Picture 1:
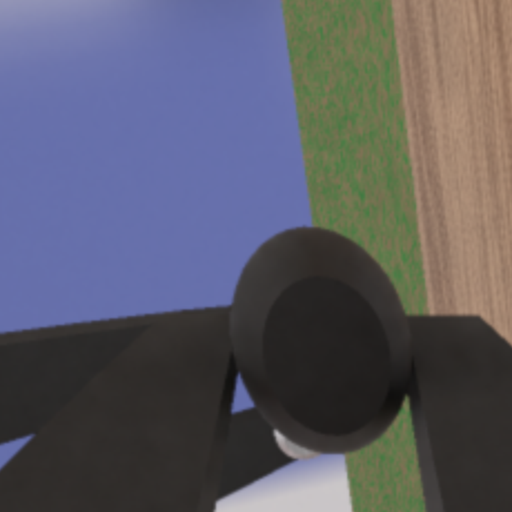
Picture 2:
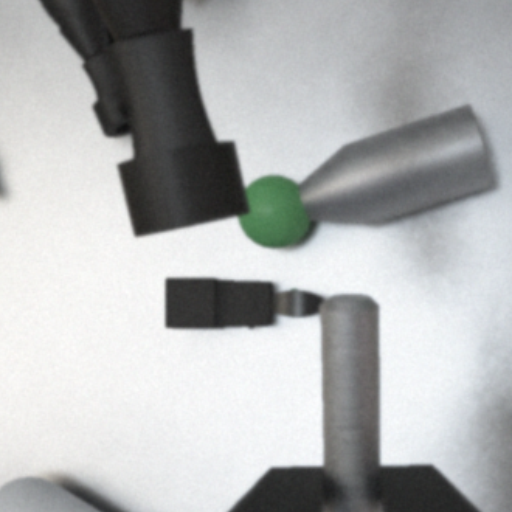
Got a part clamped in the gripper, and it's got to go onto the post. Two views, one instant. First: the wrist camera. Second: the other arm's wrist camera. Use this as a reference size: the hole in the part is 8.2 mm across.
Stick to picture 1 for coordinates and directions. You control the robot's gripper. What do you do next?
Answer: Tilt the part's back end 12° away from the camera, pivoting on its leading end. Shift the part 21.7 mm away from the camera. Then guide it straight on.
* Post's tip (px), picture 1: [304, 435]
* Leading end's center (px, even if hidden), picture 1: [306, 296]
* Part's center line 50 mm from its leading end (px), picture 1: [319, 334]
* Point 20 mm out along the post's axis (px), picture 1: [301, 497]
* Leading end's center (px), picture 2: [193, 226]
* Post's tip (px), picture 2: [349, 296]
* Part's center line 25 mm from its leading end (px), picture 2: [149, 35]
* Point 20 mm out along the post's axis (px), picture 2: [347, 138]
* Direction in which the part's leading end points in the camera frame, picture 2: [0.21, 0.97, 0.14]
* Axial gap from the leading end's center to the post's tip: 8.6 mm
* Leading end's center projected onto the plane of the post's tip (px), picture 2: [196, 289]
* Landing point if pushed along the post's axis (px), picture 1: [306, 278]

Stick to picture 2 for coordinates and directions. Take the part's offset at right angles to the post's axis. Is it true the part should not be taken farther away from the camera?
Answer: Yes

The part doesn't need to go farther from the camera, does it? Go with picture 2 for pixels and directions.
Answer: No, it doesn't.

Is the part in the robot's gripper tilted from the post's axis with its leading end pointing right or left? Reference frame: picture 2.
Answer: Right

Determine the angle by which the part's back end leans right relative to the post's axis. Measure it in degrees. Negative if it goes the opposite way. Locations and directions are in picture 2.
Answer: -11
